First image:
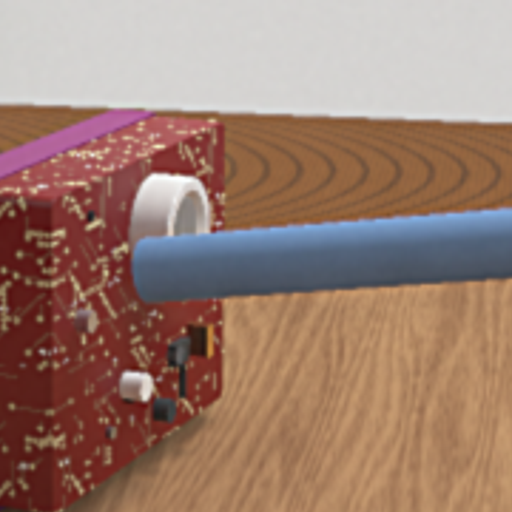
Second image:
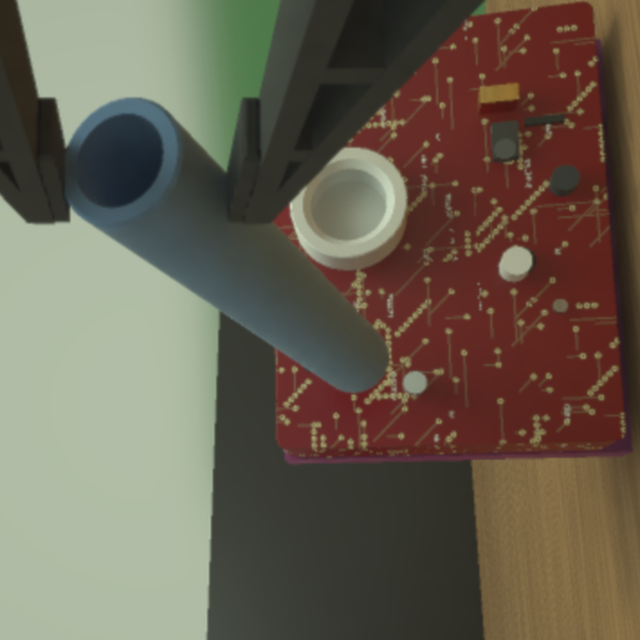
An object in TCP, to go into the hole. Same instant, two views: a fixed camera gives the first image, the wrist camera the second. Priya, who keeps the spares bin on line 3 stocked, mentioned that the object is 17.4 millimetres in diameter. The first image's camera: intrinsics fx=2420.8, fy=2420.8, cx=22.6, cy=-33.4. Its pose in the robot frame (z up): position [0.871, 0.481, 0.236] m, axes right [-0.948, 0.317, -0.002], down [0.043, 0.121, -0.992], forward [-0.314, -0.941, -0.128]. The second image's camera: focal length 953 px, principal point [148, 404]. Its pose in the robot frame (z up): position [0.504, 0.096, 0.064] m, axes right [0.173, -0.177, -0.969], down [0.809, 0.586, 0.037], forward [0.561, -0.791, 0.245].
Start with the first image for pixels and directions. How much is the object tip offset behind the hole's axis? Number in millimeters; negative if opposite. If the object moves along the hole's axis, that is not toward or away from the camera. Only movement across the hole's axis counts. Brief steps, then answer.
The first image: tip at [146, 270], hole at [189, 231]
The second image: tip at [354, 358], hole at [348, 201]
Let g be the gap along the axis, d the offset away from the first image's camera, and s the offset downward in the first image
s ≈ 12.1 mm
In the first image it looks -10.3 mm out along the axis: 0.92 g + 0.38 d = -10.3
In the second image it looks -38.8 mm out along the axis: 0.35 g + 0.88 d - 0.33 s = -38.8
Solving: g = 6.2 mm, d = -42.0 mm
So: -42.0
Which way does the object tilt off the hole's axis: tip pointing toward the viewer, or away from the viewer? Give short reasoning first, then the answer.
If it were straight, the object would be seen about 67° from end-on
It's seen about 65° from end-on
Its back end leans 67 - 65 = 2° toward the viewer, so its tip points away from the viewer
So: away
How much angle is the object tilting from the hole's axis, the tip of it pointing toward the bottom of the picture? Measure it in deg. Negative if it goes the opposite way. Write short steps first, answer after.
Tip at [146, 270]
50 mm back along its center line: [320, 257]
If it were straight, that would be at [322, 292]
The difference has a component of 34.0 px toward the top of the picture
At about 3.88 px/mm, that's 34.0 / 3.88 = 8.8 mm
Its back end leans asin(8.8 / 50) = 10° that way, so its tip points toward the bottom of the picture
So: 10
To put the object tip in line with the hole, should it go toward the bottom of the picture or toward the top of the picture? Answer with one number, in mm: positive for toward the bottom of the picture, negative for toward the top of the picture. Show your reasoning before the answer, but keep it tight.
Tip at [146, 270], hole at [189, 231]
Gap along the axis ≈ 6.3 mm
Pushed straight in, it lands at [125, 268]
Its miss has a component of 43.7 px toward the bottom of the picture
Scale that way ≈ 3.62 px/mm
Offset = 43.7 / 3.62 = 12.1 mm
So: -12.1
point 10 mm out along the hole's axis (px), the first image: [221, 235]
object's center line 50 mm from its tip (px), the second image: [300, 312]
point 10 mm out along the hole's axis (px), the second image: [346, 188]
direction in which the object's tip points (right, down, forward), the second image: [0.42, 0.15, 0.90]
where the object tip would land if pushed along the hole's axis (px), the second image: [355, 363]
